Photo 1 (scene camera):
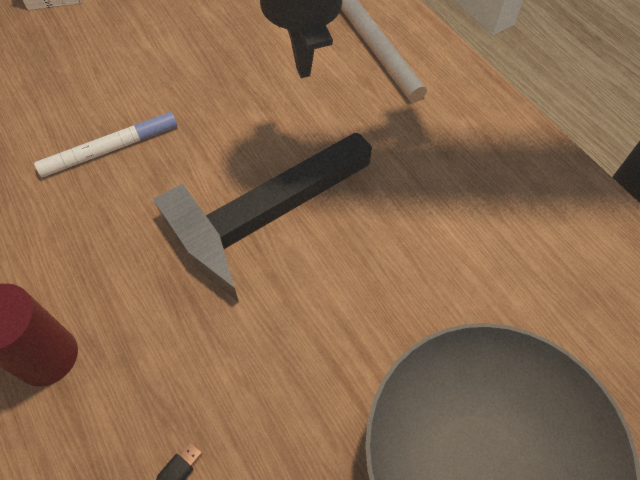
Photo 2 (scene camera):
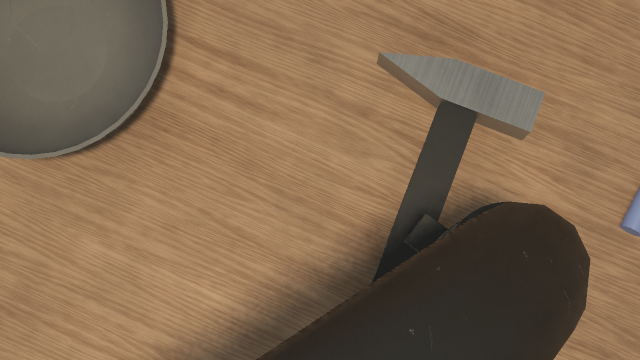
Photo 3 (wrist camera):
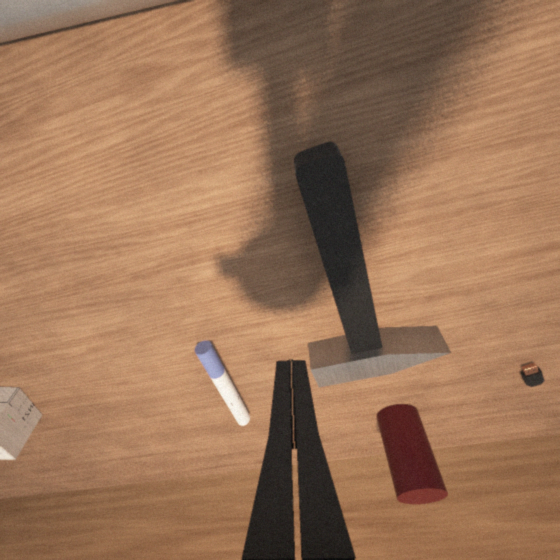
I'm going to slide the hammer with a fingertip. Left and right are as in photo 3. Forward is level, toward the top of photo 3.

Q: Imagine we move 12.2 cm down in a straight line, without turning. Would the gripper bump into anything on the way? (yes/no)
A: yes
